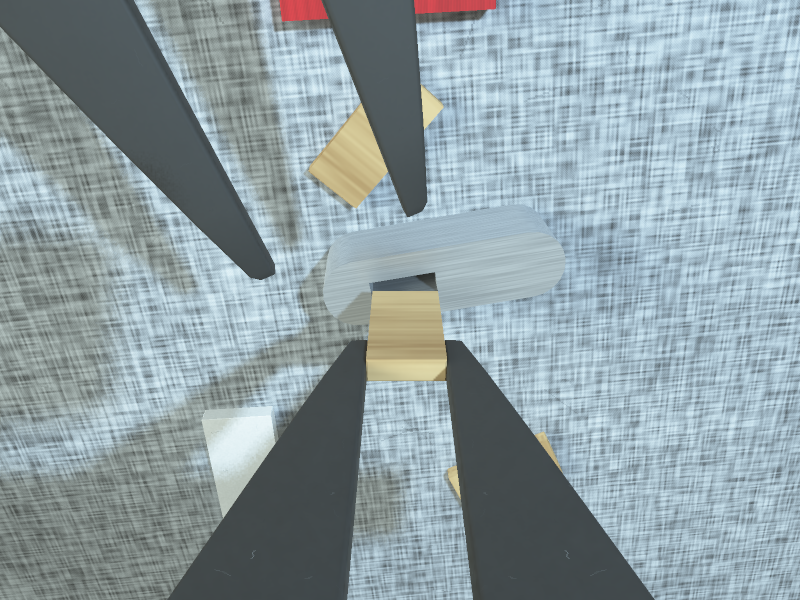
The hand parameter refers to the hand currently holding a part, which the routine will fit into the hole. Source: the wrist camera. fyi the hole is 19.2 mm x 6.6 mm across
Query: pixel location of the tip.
[405, 299]

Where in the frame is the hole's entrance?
[403, 287]

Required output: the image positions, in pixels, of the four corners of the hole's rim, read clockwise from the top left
[369, 283], [435, 272], [438, 292], [373, 303]

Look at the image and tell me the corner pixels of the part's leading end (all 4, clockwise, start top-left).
[372, 290], [437, 290], [437, 308], [372, 308]

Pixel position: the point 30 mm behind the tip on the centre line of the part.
[406, 350]

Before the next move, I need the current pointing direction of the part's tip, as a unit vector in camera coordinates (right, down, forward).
[0.00, -0.40, 0.92]

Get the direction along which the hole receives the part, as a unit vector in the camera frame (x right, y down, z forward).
[-0.04, -0.45, 0.89]

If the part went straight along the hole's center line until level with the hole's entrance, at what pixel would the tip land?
[403, 286]

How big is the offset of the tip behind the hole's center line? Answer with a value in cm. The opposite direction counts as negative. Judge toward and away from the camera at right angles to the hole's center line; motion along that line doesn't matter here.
-0.04

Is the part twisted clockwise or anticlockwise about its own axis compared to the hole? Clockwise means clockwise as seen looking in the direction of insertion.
clockwise

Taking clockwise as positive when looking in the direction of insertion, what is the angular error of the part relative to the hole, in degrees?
9°

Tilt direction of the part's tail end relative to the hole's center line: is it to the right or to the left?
left

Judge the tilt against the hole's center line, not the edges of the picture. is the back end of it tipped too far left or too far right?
left

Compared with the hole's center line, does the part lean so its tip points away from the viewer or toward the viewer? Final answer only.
away
